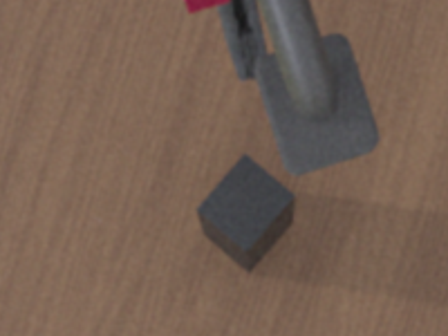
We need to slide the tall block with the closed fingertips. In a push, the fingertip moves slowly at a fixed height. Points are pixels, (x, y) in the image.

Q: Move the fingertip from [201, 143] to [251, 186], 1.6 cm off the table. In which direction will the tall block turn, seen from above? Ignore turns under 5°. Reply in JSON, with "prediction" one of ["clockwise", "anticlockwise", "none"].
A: {"prediction": "clockwise"}
